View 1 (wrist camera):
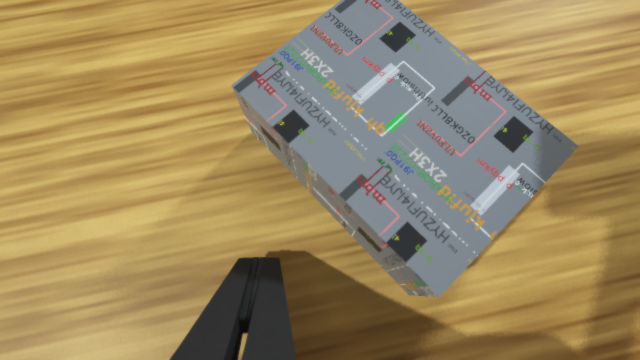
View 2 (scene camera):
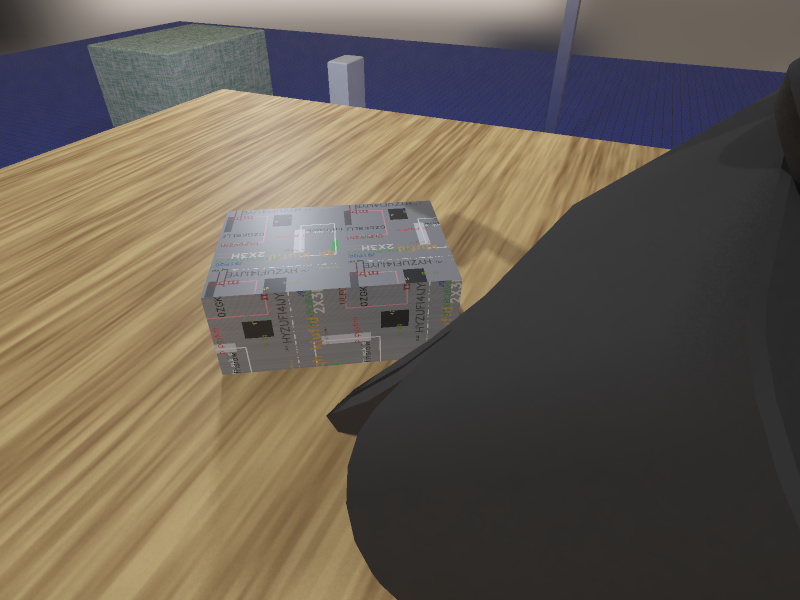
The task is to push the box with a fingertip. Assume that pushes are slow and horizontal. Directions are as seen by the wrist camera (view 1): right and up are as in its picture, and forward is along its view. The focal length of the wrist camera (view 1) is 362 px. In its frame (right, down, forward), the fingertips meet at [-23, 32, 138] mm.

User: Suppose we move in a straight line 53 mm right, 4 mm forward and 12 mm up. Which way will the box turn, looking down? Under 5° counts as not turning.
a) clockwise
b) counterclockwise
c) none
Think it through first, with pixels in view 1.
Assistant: The push goes from [260, 263] to [396, 230].
In view 1, it goes mostly right.
The center of mass is at [389, 137]. Projected to the push's height, it's at [385, 146].
The push's line passes below the center of mass.
Pushing right, below the center of mass, turns it counterclockwise.
Answer: b

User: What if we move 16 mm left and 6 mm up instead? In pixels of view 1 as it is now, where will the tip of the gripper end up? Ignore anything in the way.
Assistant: [218, 247]
